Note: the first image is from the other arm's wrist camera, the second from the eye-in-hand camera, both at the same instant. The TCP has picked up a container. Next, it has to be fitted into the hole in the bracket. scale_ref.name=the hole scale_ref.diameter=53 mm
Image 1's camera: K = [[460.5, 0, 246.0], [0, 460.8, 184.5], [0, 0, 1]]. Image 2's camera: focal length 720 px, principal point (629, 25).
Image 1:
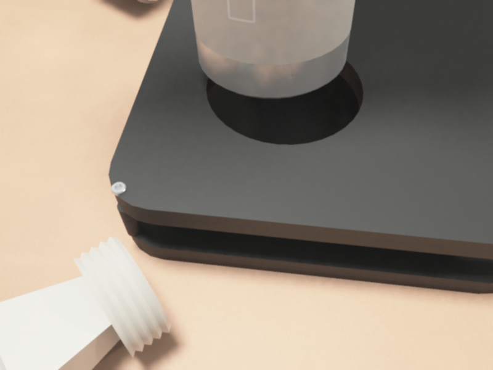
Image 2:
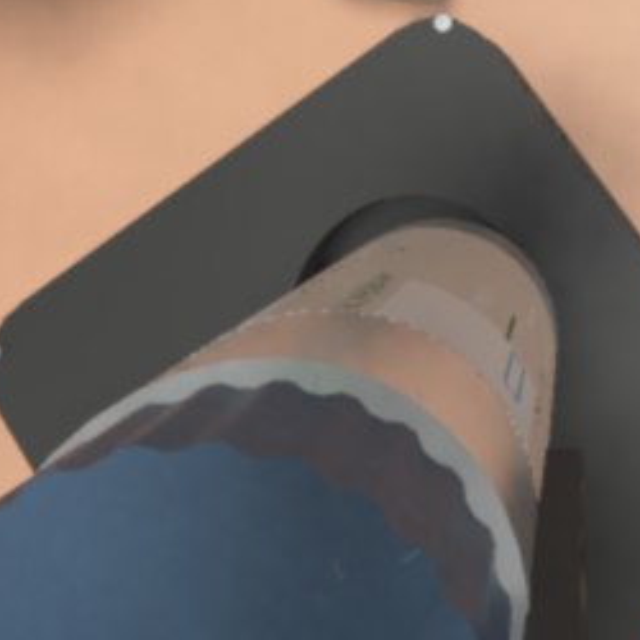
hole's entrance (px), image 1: (284, 86)
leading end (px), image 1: (271, 56)
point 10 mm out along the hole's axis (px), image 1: (286, 62)
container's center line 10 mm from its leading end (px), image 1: (272, 29)
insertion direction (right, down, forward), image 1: [0.01, 0.60, 0.80]
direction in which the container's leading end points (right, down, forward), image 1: [0.03, 0.66, 0.75]
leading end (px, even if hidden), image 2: (438, 338)
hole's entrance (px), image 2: (410, 318)
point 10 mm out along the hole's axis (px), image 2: (395, 331)
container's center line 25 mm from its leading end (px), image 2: (410, 383)
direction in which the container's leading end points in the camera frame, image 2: [-0.07, 0.12, 0.99]
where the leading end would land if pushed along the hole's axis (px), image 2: (446, 329)
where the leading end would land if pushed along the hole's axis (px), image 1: (271, 72)
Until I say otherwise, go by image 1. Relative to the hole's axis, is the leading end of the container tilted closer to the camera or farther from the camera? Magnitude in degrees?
4° closer
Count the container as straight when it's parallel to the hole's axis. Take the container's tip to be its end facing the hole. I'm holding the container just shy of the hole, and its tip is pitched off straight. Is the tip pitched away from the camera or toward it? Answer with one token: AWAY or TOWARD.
TOWARD
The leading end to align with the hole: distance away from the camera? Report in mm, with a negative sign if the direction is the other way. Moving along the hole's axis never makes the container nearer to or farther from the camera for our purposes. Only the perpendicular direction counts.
-6.8
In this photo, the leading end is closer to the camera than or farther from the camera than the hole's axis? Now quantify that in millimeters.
6.8 mm farther
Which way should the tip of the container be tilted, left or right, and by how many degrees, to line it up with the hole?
Left, 2 degrees
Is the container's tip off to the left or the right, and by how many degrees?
The right, 2°
